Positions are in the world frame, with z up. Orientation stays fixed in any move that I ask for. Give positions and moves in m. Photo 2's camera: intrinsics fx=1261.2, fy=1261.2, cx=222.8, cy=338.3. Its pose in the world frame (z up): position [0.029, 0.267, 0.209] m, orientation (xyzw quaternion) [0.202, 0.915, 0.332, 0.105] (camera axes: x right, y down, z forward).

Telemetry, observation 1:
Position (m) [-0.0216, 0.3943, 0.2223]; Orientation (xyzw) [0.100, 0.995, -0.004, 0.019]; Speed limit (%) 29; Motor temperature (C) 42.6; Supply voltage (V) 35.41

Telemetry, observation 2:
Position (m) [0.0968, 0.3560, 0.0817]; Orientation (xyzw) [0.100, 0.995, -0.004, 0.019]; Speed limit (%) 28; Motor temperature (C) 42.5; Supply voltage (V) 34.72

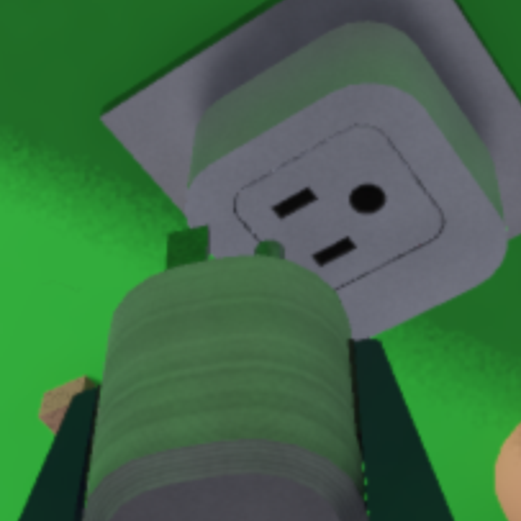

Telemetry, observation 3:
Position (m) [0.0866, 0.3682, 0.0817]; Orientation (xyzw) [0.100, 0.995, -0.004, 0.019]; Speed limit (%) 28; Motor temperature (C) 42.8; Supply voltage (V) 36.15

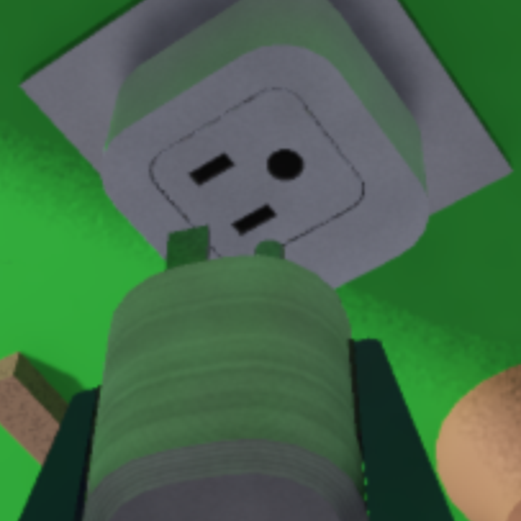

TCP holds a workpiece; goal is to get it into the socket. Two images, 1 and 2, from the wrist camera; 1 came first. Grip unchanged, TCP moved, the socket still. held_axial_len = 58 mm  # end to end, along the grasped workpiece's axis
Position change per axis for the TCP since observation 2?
[-0.0102, 0.0122, 0.0000]

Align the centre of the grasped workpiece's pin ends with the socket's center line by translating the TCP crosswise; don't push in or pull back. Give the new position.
[0.0859, 0.3731, 0.0817]

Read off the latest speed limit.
28%
